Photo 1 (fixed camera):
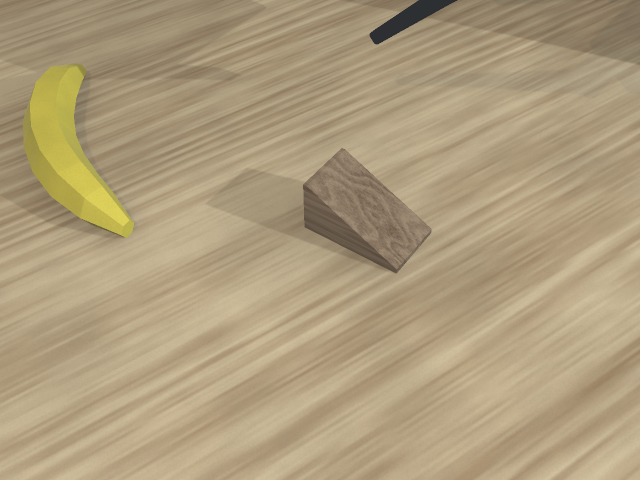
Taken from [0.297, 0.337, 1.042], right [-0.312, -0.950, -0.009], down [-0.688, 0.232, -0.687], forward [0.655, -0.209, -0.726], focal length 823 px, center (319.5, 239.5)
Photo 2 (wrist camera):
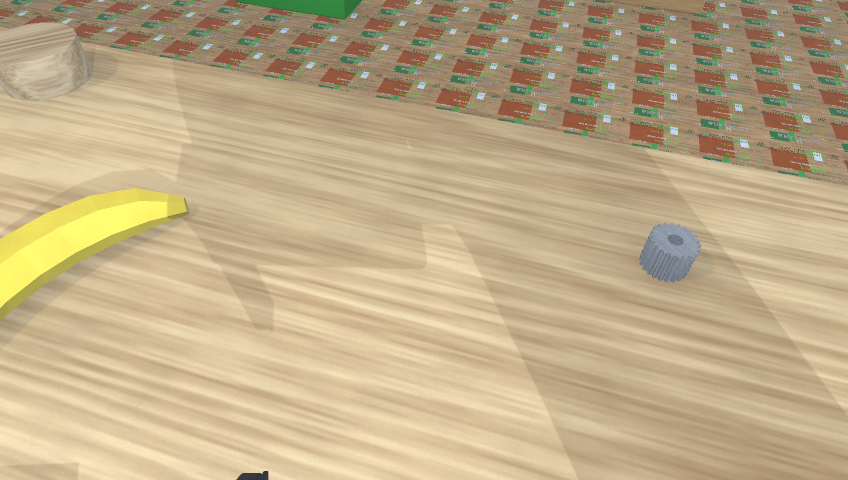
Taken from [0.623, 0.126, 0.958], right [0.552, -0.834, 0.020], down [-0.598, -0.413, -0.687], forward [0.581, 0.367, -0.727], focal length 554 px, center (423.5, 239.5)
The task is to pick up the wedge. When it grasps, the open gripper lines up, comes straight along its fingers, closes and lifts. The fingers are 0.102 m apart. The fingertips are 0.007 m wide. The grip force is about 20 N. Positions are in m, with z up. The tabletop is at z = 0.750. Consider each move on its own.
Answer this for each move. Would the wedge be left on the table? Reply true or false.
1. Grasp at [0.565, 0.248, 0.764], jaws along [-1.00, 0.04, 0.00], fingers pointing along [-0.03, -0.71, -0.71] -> true
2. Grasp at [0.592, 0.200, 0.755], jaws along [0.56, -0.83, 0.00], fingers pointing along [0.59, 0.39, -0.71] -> true
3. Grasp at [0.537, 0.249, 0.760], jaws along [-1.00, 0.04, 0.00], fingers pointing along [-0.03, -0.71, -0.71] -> true
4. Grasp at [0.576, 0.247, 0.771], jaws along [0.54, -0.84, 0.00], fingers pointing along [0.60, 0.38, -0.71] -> false
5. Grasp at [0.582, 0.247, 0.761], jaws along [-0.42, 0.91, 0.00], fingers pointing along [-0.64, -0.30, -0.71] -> true
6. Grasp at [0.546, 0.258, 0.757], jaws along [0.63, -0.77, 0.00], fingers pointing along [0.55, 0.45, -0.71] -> false
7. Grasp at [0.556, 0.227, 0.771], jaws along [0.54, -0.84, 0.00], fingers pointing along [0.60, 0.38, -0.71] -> true
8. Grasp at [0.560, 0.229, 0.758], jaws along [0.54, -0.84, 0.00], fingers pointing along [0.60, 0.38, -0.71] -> false
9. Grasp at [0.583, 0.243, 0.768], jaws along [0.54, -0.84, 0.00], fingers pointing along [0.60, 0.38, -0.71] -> false
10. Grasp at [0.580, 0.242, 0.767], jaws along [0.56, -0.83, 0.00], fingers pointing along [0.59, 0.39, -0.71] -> false
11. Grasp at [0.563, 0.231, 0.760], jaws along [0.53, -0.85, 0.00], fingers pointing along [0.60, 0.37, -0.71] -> false
